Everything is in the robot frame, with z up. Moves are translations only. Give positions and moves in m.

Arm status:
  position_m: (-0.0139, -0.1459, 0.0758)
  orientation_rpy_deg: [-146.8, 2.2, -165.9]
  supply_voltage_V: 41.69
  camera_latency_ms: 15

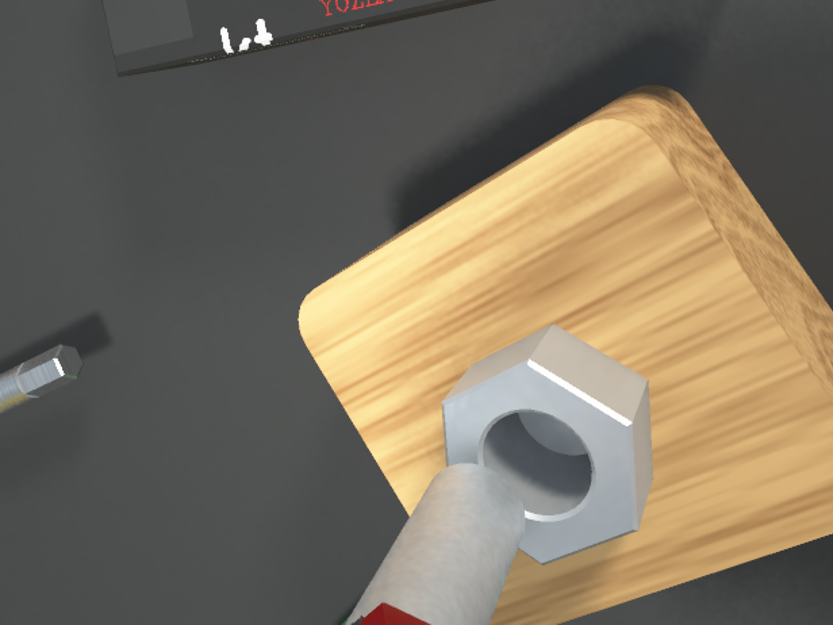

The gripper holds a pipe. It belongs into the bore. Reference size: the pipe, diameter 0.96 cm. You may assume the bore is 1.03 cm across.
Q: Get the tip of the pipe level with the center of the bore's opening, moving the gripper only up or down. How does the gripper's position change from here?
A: (0.0000, 0.0000, -0.0023)
